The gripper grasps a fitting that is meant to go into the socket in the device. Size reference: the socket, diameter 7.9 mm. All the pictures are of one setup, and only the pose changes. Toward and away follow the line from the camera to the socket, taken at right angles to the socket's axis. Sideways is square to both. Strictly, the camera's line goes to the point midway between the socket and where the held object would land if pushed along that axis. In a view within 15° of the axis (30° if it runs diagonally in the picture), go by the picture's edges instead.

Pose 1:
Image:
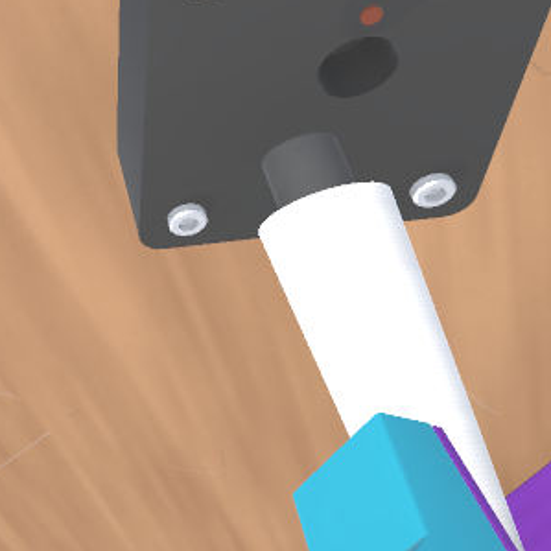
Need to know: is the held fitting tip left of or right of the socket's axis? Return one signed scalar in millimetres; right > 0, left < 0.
-8.2

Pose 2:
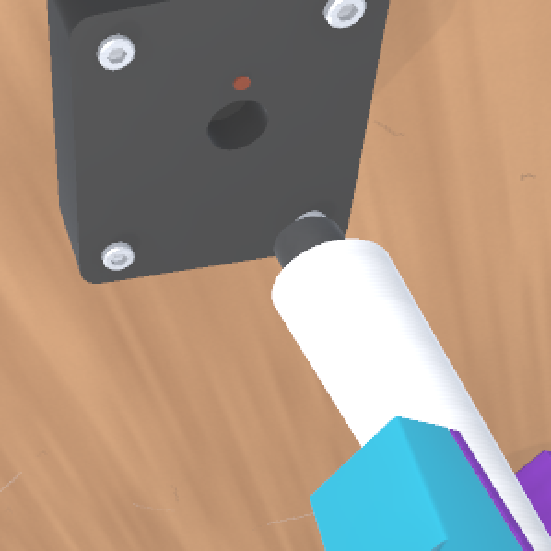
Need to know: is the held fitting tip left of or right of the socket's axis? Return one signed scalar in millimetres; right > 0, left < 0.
0.0

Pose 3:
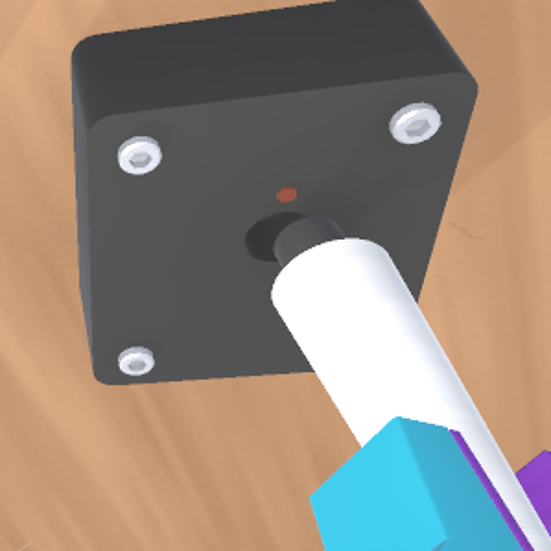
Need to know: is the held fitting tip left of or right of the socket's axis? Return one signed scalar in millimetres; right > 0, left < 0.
+2.4
